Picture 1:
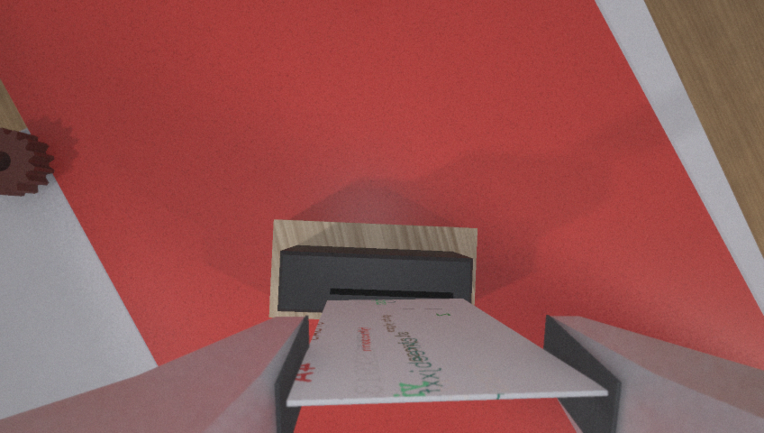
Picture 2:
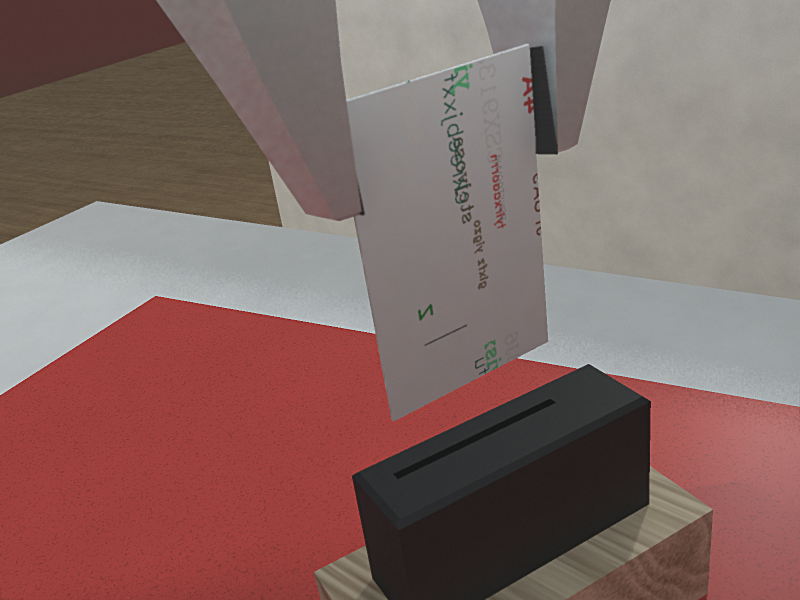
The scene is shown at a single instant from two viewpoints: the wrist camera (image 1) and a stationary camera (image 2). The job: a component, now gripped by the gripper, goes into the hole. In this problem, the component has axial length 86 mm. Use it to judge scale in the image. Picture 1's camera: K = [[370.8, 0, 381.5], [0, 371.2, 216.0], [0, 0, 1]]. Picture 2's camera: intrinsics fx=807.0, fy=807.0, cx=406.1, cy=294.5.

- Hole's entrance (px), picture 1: (392, 293)
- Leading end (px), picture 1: (396, 300)
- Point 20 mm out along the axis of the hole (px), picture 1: (395, 303)
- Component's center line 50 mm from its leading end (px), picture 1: (416, 336)
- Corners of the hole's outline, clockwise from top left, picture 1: (330, 288), (453, 292), (453, 298), (329, 294)
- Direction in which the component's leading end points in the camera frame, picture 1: [-0.07, 0.04, 1.00]
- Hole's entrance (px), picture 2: (477, 436)
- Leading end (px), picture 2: (473, 379)
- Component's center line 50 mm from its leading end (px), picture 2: (454, 216)
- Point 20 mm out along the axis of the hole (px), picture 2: (471, 379)
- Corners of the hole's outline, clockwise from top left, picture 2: (392, 473), (550, 398), (556, 402), (397, 479)
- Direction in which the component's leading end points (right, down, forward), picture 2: [0.14, 0.86, 0.49]
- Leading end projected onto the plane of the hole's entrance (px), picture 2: (480, 438)
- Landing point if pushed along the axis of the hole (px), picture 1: (392, 290)

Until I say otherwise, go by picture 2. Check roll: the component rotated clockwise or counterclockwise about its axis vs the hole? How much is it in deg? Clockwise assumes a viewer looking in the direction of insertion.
Counterclockwise, 2.4 degrees

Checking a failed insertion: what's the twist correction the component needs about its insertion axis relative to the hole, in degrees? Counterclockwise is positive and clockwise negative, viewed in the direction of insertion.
-2.4°

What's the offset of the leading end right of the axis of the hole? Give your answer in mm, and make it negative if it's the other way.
1

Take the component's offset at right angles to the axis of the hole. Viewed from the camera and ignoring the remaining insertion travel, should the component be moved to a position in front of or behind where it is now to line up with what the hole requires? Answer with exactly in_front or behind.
behind

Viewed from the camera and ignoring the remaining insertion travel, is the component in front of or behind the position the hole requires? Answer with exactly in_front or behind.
in_front

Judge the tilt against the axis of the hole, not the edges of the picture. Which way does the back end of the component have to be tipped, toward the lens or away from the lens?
Away from the lens

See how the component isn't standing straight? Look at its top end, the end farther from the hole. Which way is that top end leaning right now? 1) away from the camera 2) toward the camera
2

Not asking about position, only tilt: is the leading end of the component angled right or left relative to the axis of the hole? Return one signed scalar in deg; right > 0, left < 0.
0.8

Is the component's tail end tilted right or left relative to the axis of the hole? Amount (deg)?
Left, 0.8 degrees
